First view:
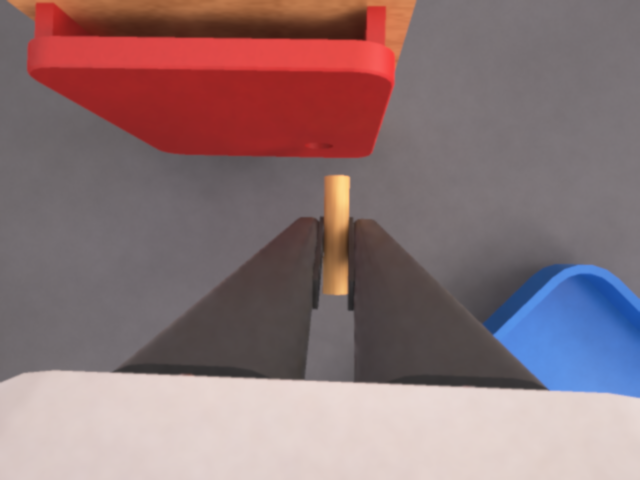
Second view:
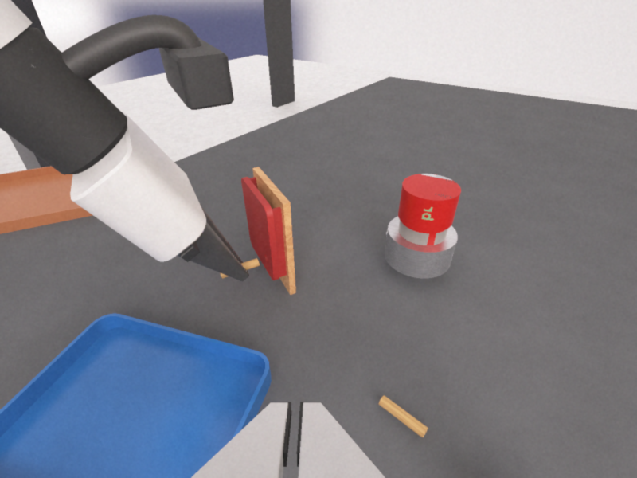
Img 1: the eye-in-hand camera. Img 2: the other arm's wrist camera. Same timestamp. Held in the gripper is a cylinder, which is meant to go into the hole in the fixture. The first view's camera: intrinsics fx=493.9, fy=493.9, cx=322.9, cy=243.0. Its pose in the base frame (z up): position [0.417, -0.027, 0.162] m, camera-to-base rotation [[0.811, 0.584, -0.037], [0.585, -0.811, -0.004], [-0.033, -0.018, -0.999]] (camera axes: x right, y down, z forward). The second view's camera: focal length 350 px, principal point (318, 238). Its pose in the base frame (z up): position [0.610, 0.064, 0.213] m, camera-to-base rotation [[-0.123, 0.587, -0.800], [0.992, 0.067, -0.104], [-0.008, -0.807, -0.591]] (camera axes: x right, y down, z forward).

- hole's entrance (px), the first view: (318, 145)
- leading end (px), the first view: (337, 177)
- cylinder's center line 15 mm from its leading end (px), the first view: (336, 235)
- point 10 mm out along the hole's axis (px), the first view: (317, 183)
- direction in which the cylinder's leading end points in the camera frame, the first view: [0.02, -1.00, 0.00]
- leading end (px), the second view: (257, 262)
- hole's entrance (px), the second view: (266, 258)
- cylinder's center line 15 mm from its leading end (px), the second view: (239, 268)
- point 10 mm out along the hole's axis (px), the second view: (254, 262)
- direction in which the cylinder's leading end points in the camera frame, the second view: [0.88, -0.30, 0.36]
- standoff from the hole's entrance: 9 mm
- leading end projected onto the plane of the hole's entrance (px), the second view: (268, 258)
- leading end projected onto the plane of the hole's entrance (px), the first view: (337, 143)
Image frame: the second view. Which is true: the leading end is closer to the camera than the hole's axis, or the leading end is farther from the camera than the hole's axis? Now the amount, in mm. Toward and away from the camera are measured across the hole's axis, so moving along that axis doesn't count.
6 mm closer
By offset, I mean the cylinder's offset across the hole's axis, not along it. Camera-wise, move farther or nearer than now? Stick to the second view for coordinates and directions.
Farther
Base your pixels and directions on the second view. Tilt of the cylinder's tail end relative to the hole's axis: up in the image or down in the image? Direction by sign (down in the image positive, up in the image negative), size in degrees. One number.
1
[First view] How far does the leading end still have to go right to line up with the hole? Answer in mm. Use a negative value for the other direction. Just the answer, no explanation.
-5
